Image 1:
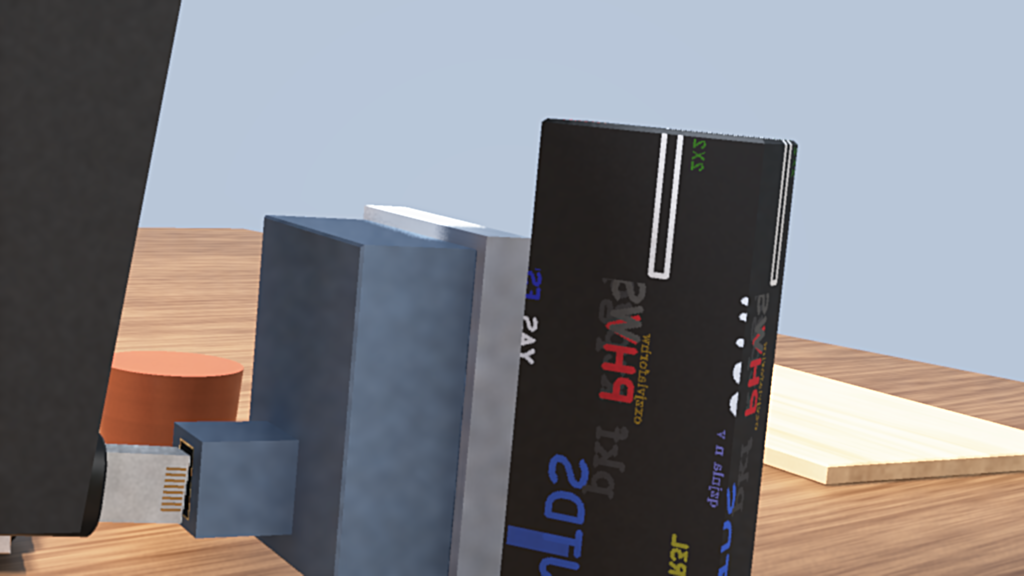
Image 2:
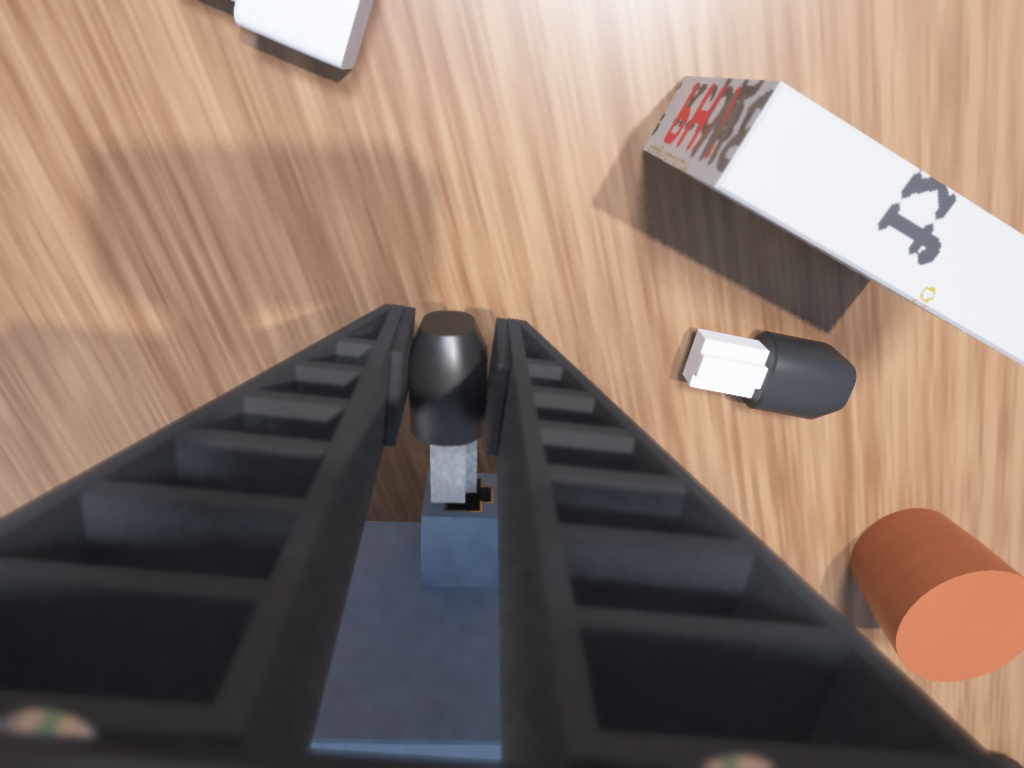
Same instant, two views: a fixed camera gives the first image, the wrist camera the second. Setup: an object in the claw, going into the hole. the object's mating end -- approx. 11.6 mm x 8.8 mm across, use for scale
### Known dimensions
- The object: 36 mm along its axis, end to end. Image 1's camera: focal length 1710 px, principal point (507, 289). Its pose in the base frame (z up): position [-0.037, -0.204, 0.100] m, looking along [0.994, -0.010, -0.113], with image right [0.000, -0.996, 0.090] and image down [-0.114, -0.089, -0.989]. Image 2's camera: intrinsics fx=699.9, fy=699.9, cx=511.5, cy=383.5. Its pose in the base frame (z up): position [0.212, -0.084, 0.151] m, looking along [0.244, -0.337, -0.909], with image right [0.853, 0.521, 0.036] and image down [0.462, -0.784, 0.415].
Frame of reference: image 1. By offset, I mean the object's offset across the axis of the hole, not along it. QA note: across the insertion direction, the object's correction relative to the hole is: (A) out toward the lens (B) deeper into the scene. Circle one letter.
B

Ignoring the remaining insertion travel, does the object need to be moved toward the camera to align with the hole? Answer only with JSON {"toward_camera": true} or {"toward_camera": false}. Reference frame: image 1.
{"toward_camera": false}

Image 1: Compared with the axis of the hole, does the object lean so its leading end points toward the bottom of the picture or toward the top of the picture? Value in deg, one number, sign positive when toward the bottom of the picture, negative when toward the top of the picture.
3.5

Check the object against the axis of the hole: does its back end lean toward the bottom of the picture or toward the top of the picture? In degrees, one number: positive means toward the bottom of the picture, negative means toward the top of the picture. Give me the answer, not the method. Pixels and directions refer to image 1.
-3.5

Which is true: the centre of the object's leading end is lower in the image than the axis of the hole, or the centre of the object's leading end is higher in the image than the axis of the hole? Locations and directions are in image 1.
lower

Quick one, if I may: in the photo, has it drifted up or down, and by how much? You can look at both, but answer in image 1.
Down, 1.0 mm

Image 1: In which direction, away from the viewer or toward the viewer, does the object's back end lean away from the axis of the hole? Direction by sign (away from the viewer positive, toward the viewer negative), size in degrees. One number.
-2.5
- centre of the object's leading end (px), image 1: (180, 485)
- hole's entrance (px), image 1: (184, 479)
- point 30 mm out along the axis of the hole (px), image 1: (5, 484)
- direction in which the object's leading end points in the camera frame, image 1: [0.86, 0.09, 0.50]
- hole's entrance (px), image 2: (463, 493)
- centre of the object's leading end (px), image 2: (449, 485)
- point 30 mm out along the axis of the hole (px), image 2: (469, 358)
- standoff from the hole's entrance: 1.7 mm
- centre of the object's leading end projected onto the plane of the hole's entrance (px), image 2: (449, 492)
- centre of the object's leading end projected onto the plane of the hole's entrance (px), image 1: (189, 484)

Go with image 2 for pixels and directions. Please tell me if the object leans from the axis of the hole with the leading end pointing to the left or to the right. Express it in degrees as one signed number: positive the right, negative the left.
1.6

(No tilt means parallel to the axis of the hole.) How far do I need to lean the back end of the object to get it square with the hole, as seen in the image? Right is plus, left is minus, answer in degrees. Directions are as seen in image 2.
1.6°

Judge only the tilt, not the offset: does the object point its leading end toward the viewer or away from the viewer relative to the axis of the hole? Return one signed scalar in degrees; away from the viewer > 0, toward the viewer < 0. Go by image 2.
4.0

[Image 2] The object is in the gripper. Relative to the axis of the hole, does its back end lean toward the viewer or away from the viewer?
toward
